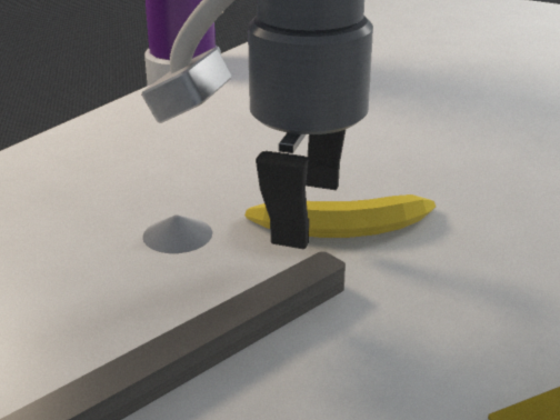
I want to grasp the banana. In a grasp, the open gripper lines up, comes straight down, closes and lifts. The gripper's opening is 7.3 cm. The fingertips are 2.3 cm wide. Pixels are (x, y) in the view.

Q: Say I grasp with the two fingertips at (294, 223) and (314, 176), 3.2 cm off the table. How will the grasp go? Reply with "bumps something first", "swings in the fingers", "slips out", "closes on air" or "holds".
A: closes on air
